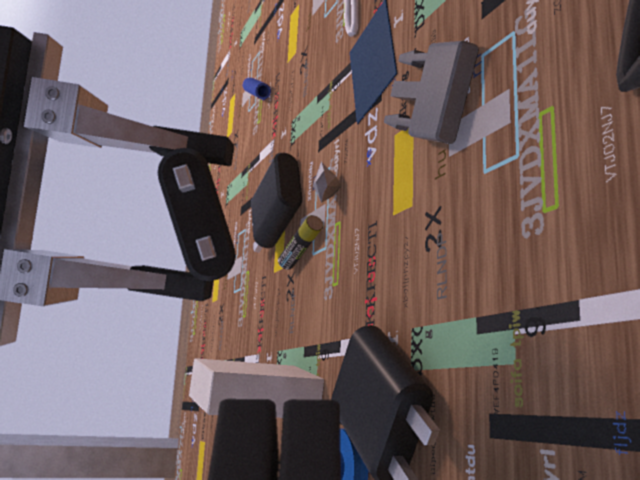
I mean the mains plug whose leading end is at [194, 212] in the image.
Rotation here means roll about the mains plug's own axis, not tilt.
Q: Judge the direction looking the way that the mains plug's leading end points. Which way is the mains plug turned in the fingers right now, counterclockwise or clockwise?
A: clockwise
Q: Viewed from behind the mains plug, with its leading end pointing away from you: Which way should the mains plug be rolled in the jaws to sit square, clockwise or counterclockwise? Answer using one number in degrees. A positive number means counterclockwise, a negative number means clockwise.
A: +26.1
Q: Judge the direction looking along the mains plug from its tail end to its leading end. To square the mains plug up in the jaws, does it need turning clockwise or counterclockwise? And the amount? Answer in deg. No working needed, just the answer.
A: counterclockwise, 26.1°
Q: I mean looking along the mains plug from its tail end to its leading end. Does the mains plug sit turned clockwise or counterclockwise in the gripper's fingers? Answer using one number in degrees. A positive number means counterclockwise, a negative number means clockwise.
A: -26.1
